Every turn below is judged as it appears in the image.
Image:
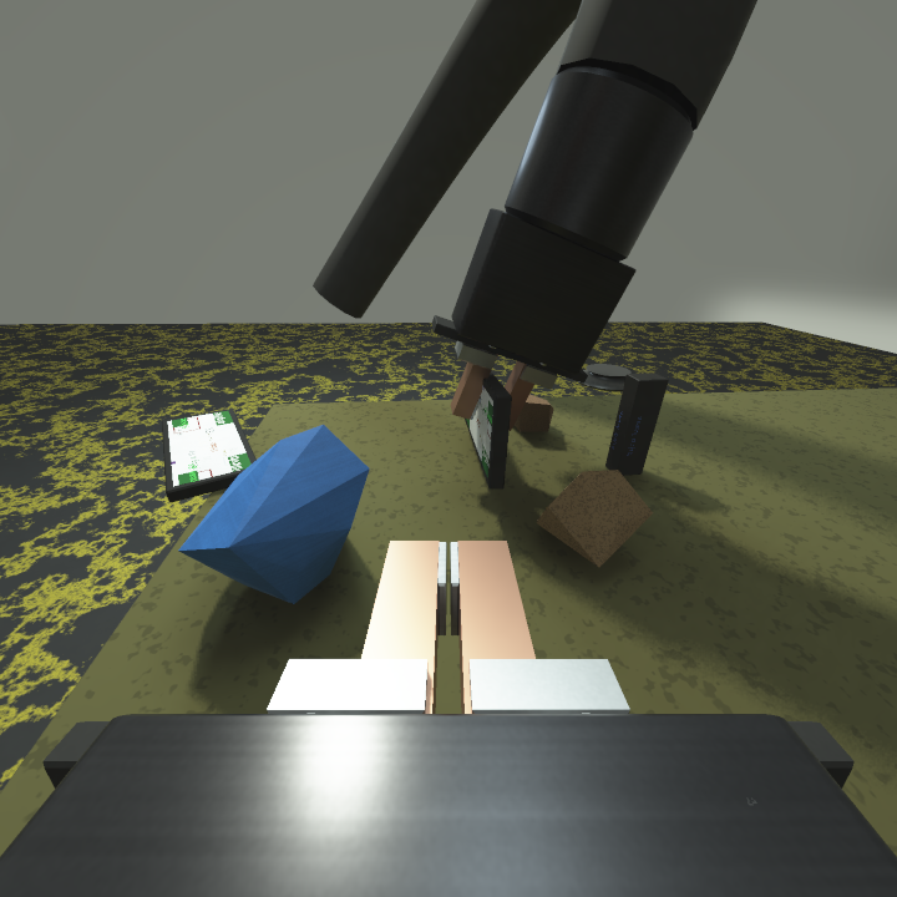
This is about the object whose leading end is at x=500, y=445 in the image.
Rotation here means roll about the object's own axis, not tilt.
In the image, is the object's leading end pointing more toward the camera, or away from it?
Toward

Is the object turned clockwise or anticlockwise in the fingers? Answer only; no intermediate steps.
Anticlockwise
